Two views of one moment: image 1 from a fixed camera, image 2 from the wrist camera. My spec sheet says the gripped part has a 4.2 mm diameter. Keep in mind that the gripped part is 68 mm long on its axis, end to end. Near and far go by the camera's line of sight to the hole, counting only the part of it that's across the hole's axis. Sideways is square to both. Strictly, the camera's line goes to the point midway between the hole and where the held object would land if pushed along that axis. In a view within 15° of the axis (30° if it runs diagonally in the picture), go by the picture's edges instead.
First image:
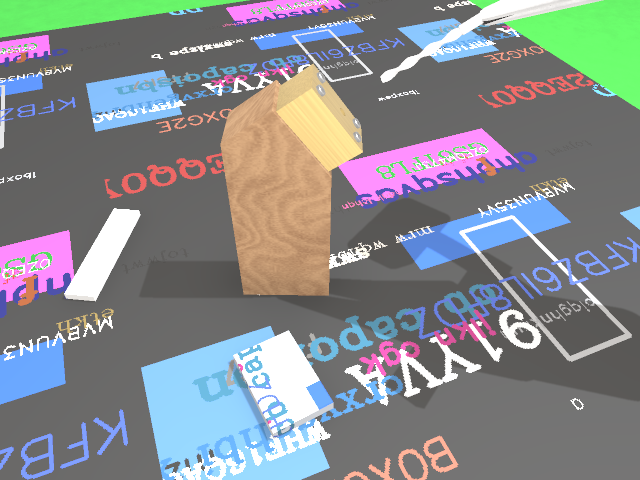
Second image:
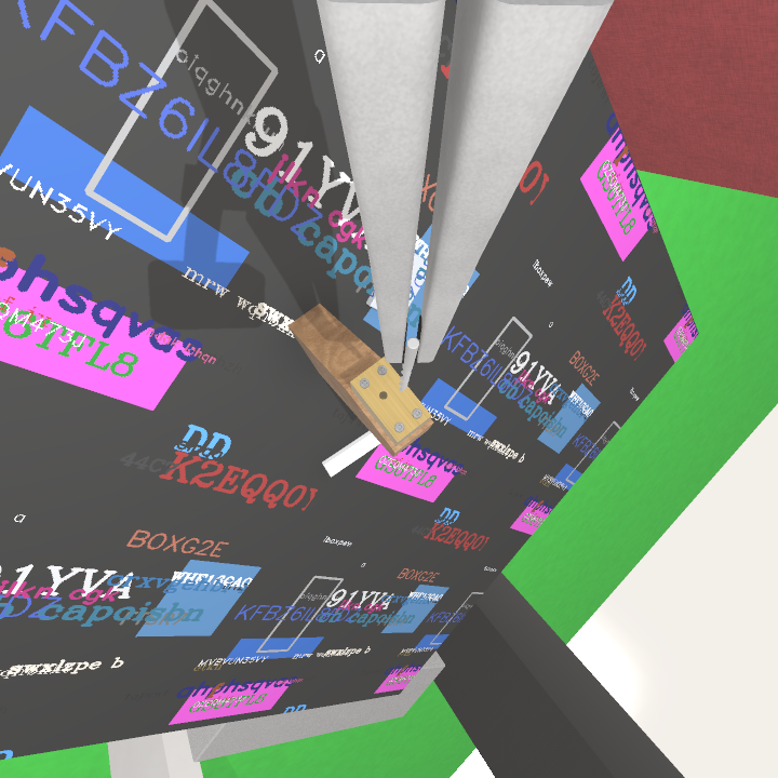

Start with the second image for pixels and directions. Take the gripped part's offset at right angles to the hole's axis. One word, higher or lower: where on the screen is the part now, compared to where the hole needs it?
lower
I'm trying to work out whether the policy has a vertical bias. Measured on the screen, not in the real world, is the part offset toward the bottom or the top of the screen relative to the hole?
Bottom
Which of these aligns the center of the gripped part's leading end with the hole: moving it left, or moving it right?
Left
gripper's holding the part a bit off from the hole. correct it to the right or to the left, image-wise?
to the left
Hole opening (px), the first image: (342, 112)
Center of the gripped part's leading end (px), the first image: (381, 79)
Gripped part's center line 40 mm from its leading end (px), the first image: (466, 27)
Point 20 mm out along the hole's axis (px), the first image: (379, 89)
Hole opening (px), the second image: (383, 395)
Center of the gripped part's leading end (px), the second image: (402, 387)
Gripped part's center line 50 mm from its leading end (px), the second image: (409, 357)
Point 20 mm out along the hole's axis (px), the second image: (384, 386)
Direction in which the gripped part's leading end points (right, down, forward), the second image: [-0.03, 0.22, 0.97]
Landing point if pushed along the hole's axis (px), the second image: (399, 398)
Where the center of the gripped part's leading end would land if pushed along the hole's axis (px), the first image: (335, 108)
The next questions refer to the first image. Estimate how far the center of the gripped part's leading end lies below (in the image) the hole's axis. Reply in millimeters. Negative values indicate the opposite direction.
-3.2
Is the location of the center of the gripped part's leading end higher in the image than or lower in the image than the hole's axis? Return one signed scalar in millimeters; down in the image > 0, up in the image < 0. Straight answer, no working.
-3.2
